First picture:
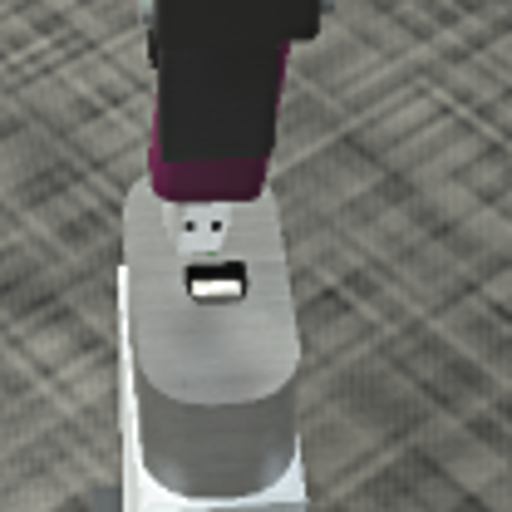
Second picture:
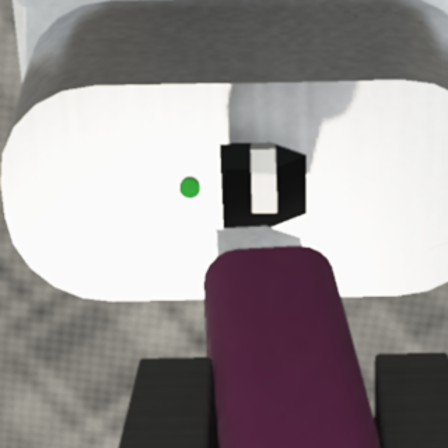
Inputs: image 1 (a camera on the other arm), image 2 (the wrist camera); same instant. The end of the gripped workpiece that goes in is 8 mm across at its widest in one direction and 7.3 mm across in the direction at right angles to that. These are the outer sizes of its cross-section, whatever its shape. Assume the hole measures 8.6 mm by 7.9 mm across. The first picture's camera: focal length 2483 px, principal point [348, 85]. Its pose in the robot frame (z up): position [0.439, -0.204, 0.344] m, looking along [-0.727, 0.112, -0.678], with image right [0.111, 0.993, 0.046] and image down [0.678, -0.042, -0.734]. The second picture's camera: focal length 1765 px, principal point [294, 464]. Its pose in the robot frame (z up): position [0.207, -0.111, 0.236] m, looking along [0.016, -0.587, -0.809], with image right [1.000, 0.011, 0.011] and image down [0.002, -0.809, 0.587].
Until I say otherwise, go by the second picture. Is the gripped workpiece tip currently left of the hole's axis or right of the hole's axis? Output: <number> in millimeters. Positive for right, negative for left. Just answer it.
0
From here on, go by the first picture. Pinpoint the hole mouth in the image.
[216, 283]
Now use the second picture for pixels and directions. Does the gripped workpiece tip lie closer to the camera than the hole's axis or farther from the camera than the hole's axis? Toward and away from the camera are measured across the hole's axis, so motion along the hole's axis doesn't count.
farther
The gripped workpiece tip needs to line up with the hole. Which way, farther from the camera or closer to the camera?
closer
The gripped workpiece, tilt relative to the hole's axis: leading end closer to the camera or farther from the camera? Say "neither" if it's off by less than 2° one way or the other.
farther
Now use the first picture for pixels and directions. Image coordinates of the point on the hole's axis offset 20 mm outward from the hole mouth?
[218, 180]
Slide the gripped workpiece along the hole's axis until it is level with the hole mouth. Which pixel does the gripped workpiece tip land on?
[195, 282]
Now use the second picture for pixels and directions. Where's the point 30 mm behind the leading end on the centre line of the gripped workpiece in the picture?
[289, 437]
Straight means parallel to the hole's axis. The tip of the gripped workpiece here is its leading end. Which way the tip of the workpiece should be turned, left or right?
It should be turned to the right.
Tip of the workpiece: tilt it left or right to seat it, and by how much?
Right by 4°
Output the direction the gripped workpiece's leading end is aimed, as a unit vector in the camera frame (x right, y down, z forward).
[-0.09, -0.51, 0.86]
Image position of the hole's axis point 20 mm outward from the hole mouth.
[263, 297]
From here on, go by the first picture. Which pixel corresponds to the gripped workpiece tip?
[196, 232]
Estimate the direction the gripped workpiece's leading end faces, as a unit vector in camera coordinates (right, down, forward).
[-0.15, 0.68, 0.72]
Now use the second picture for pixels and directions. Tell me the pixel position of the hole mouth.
[263, 185]
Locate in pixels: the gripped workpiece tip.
[259, 267]
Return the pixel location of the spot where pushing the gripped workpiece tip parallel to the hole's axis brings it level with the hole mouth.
[259, 213]
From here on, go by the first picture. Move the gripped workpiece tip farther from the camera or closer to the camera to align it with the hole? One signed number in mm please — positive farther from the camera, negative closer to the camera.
0
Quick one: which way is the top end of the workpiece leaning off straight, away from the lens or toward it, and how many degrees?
Toward the lens, 4°
